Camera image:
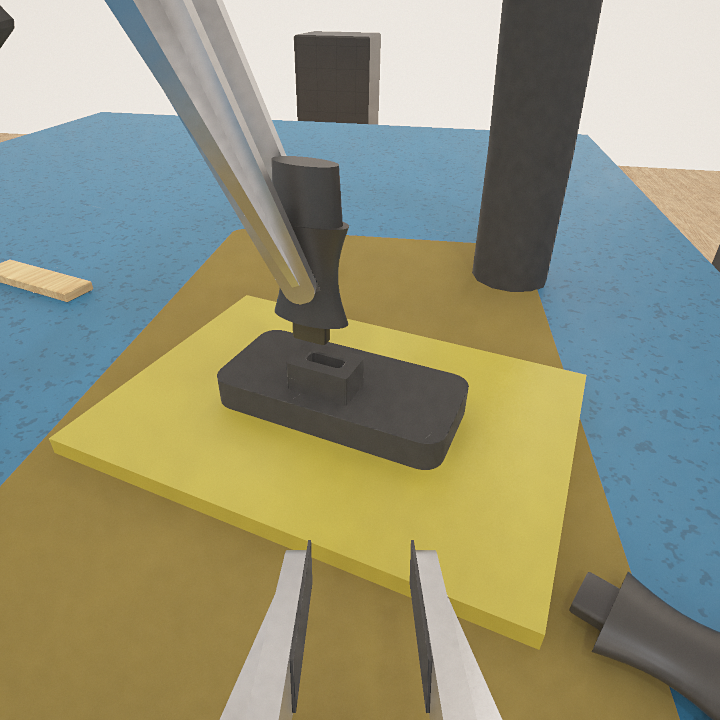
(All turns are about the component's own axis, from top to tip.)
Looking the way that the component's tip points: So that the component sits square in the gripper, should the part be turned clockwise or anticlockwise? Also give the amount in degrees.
Anticlockwise, 18°
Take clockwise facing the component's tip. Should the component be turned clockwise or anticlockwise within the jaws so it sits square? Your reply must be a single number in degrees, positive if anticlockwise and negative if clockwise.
-18
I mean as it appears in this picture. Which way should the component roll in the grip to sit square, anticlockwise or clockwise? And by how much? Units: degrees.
Anticlockwise, 18°
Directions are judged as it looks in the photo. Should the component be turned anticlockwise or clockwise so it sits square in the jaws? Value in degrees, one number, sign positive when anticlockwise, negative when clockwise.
18
